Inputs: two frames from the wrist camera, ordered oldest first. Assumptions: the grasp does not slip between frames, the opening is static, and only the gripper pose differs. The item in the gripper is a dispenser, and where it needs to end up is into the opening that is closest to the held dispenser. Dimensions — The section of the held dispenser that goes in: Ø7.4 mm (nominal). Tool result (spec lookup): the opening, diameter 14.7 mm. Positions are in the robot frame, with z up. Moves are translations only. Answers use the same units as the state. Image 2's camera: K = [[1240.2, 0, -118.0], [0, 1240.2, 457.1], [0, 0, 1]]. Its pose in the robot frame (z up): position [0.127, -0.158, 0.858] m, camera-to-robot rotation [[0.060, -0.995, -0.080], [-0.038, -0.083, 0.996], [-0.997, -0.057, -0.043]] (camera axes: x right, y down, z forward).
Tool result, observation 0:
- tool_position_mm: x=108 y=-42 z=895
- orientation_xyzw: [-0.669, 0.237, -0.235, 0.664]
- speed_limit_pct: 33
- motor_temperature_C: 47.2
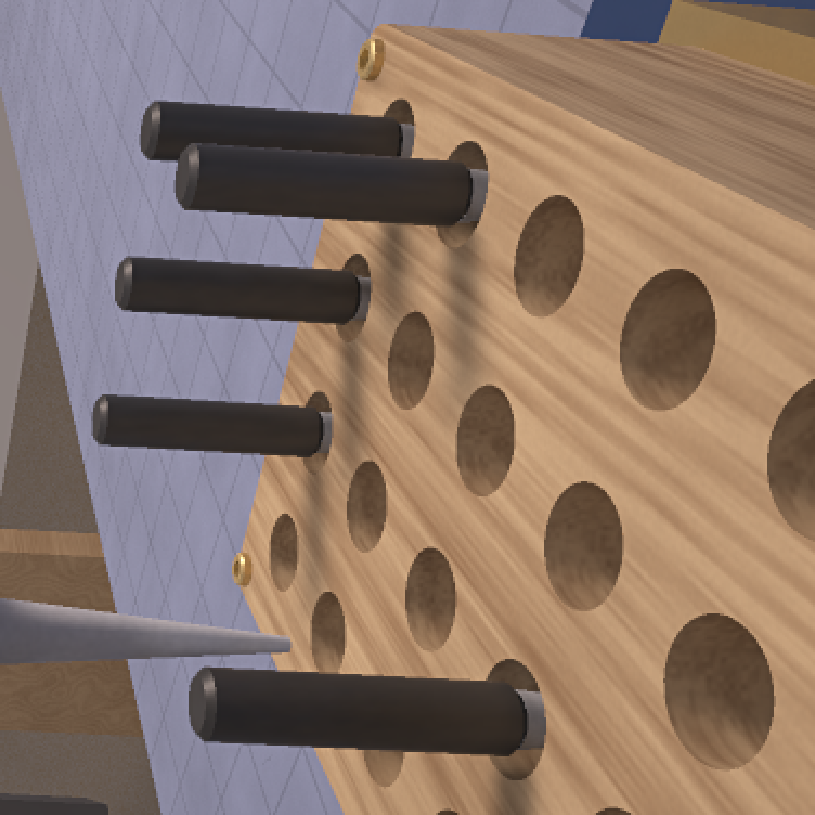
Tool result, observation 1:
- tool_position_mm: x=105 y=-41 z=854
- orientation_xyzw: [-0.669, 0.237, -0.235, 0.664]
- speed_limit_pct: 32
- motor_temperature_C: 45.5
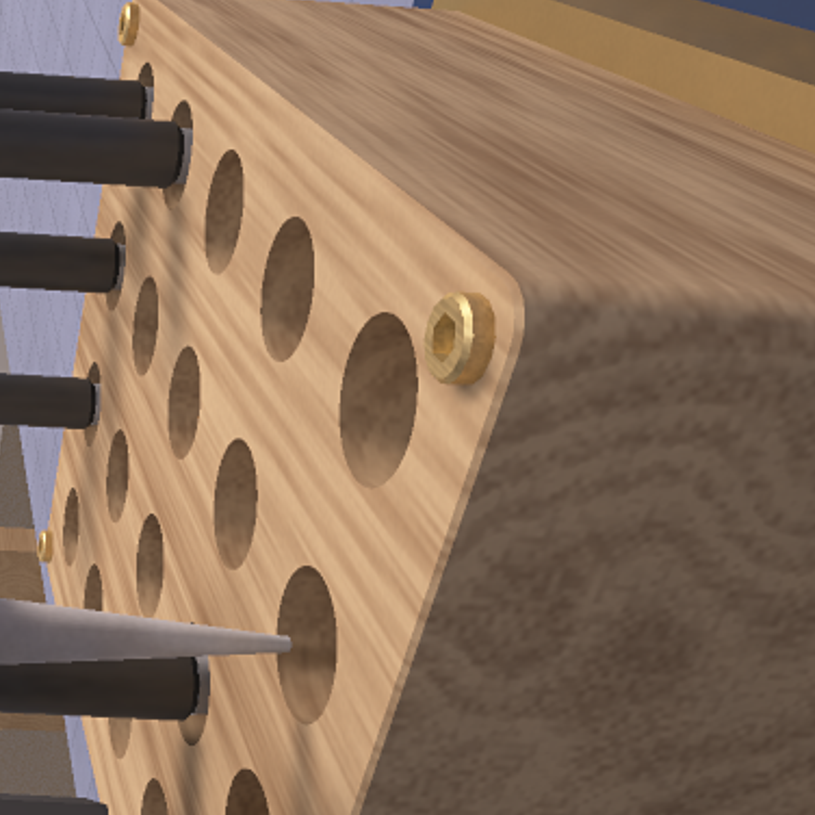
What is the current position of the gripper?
x=105 y=-41 z=854
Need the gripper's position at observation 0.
x=108 y=-42 z=895
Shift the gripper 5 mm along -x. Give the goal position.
x=100 y=-41 z=854
